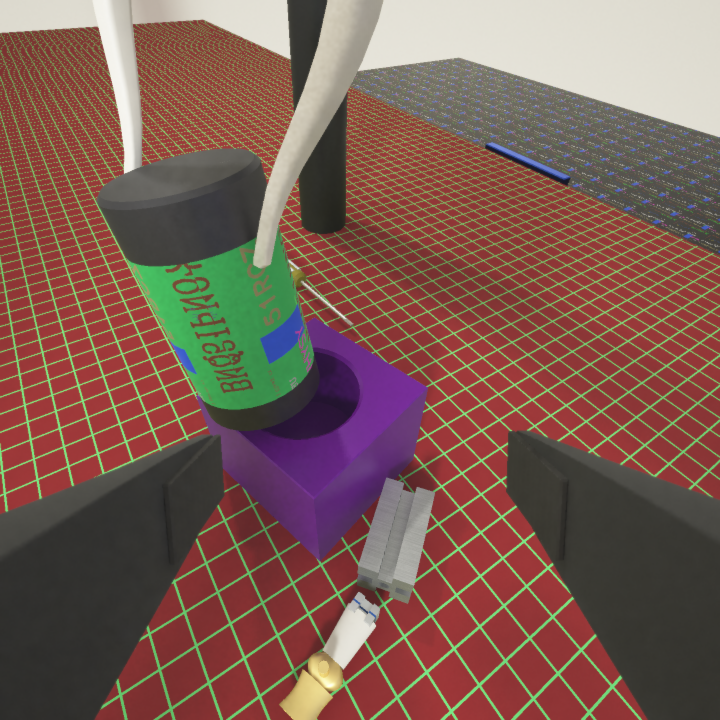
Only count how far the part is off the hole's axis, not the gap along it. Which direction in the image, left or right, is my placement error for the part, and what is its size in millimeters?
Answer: Left, 21.0 mm
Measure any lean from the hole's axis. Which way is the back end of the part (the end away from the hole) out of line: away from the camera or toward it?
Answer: Away from the camera
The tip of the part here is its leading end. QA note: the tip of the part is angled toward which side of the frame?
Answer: Right
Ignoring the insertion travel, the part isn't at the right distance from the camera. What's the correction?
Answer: Move it farther from the camera.
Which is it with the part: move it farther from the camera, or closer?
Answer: Move it farther from the camera, 2.5 mm.
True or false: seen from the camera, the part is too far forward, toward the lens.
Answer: True
